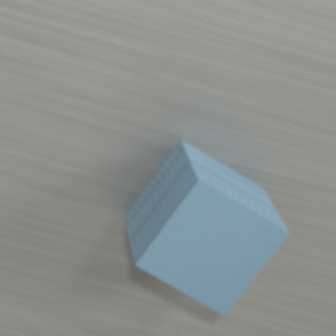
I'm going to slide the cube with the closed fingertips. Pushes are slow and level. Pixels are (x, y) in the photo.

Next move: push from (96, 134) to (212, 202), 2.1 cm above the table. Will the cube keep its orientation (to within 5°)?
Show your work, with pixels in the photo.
In the photo, it goes mostly right.
The center of mass is at (201, 225). Projected to the push's height, it's at (207, 238).
The push's line passes above the center of mass.
Pushing right, above the center of mass, turns it clockwise.
Answer: No
